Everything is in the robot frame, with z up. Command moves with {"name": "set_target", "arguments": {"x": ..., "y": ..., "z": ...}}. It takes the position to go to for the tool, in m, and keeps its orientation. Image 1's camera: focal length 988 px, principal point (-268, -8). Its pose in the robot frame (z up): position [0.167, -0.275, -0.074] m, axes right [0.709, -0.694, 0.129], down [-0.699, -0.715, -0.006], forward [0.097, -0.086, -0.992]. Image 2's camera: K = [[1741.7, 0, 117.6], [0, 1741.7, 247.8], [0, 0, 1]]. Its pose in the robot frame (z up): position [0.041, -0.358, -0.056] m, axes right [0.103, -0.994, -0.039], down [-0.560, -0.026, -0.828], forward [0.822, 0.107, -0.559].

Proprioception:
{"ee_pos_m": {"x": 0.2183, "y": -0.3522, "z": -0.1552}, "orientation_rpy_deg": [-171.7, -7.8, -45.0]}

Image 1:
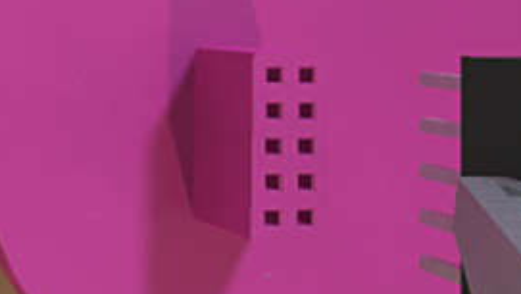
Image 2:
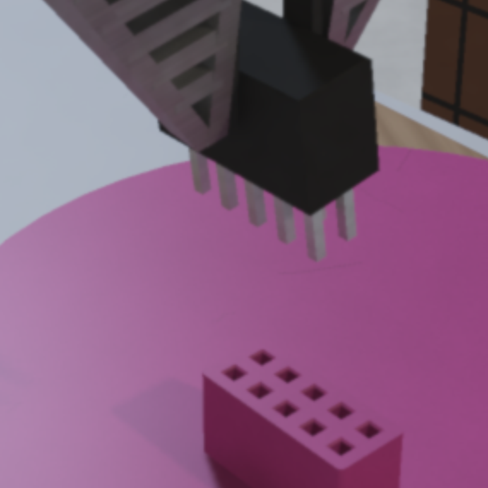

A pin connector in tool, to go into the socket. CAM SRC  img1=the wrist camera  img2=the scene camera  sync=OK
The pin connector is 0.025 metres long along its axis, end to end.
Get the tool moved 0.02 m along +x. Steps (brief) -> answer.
Now at {"x": 0.2183, "y": -0.3522, "z": -0.1552}
Move by {"x": 0.0200, "y": 0.0000, "z": 0.0000}
x: 0.2183 + 0.0200 = 0.2383
y: -0.3522 + 0.0000 = -0.3522
z: -0.1552 + 0.0000 = -0.1552
Answer: {"name": "set_target", "arguments": {"x": 0.2383, "y": -0.3522, "z": -0.1552}}

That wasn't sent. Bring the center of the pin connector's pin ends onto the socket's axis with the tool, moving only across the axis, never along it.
{"name": "set_target", "arguments": {"x": 0.2194, "y": -0.3560, "z": -0.1552}}

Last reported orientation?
[-171.7, -7.8, -45.0]
